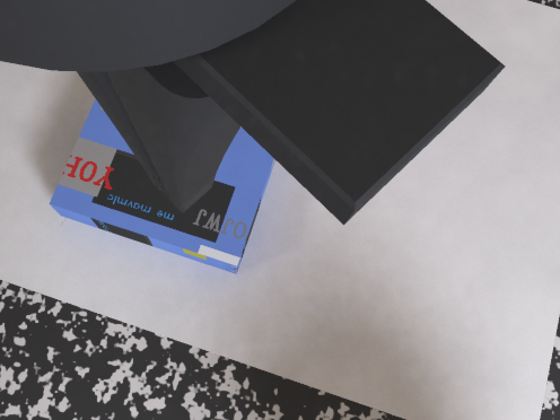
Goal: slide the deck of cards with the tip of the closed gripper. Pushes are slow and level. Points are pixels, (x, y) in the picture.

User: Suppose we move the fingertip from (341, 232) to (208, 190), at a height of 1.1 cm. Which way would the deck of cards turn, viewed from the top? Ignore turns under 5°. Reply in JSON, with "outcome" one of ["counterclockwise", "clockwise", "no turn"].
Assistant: {"outcome": "no turn"}
